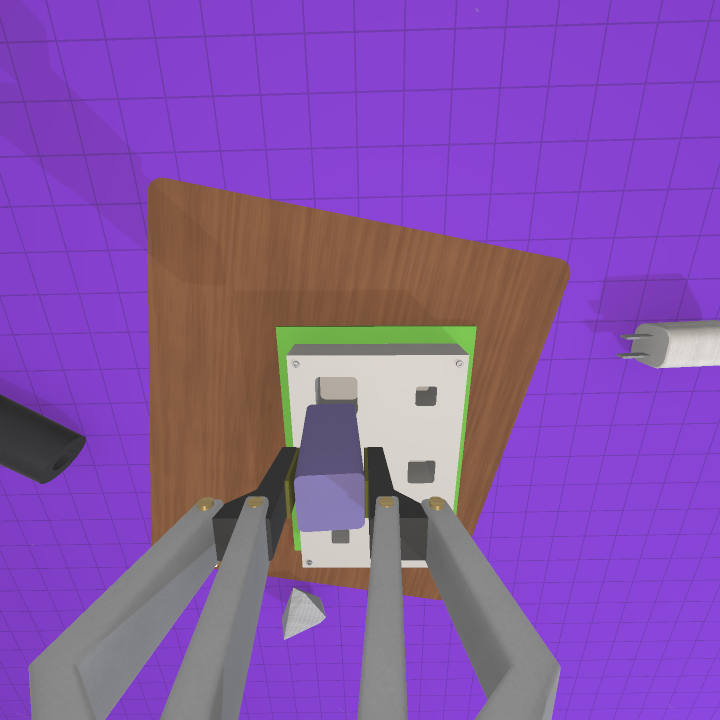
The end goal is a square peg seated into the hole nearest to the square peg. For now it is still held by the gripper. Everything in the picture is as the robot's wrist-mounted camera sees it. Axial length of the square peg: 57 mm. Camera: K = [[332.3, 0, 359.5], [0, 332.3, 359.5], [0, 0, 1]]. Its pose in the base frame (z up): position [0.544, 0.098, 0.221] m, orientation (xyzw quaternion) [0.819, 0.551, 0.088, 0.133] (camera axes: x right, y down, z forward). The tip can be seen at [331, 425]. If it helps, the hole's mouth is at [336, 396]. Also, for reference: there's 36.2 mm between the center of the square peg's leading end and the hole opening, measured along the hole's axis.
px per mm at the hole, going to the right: 1.6
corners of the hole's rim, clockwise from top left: [314, 377], [357, 376], [357, 415], [316, 415]
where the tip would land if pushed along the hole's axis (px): [336, 396]
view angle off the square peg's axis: 30°

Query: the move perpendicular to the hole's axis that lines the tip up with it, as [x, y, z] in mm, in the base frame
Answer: [0.0, 0.2, 0.0]

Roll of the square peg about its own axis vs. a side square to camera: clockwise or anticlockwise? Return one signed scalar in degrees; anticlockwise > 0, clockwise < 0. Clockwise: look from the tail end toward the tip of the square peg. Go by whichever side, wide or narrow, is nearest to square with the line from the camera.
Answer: 2
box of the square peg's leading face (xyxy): [306, 402, 355, 447]

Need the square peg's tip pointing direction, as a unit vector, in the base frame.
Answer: [-0.03, -0.07, -1.00]
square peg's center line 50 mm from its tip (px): [330, 490]
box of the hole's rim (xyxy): [314, 376, 357, 415]

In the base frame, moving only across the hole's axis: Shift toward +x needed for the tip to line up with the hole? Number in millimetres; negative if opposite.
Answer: 0

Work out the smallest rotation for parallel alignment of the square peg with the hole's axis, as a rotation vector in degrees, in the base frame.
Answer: [4, -2, 0]
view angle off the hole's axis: 25°
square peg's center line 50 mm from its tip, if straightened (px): [320, 490]

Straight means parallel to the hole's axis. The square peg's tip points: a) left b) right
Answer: a
